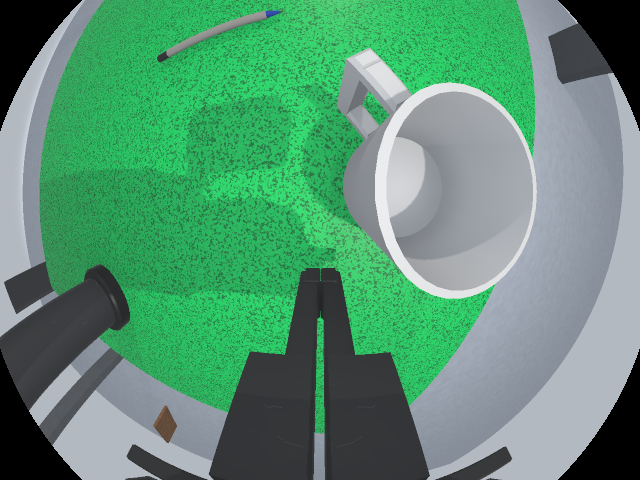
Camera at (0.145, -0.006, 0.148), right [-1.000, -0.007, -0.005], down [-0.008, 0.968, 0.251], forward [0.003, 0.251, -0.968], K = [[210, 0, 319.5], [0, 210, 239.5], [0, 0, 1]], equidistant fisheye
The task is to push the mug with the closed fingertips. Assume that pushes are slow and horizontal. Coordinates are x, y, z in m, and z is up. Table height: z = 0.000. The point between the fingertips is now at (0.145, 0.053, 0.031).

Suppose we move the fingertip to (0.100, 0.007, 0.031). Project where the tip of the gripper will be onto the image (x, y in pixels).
(398, 212)

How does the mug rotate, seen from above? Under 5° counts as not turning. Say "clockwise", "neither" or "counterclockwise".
counterclockwise
